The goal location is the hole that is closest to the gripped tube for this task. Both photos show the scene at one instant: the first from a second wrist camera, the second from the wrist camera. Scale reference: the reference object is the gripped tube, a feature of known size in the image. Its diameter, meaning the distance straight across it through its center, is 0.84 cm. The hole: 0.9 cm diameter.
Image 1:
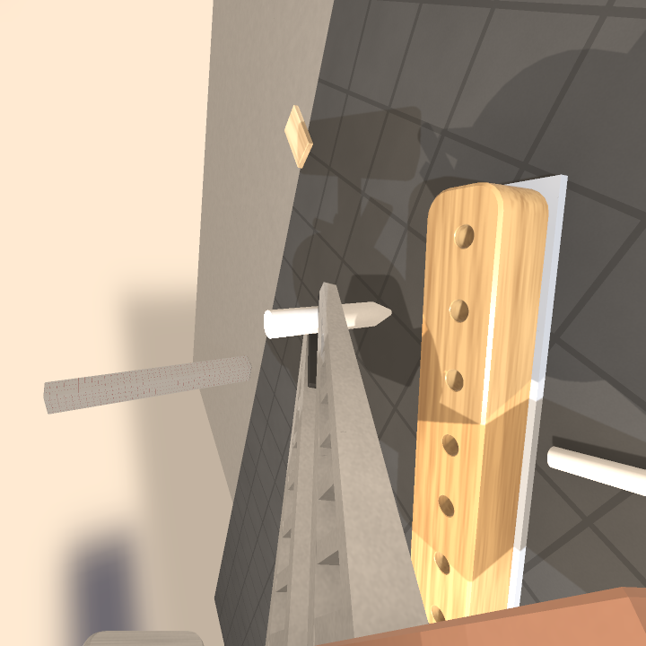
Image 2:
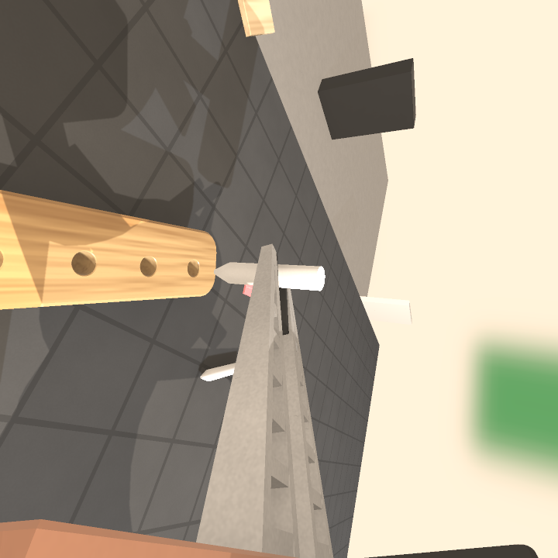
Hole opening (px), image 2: (149, 266)
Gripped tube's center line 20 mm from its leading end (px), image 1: (341, 317)
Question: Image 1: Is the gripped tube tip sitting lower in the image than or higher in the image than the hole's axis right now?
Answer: Higher
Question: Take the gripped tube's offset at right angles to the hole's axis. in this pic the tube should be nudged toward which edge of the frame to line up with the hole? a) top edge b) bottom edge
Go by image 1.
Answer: b
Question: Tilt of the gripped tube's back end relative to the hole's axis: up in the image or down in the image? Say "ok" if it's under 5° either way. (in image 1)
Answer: ok
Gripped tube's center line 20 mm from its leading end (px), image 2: (257, 274)
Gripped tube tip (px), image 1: (389, 312)
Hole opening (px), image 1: (458, 310)
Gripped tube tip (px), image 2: (215, 271)
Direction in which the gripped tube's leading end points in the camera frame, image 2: [-0.88, -0.06, 0.46]
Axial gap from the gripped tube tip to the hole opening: 35.8 mm
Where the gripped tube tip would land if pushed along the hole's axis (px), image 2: (152, 267)
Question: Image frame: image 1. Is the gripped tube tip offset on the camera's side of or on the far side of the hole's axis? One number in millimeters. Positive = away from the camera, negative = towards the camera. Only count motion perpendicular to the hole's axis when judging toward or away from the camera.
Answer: -1.0
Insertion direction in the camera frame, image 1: [0.87, -0.09, 0.49]
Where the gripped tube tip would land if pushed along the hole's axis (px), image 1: (460, 305)
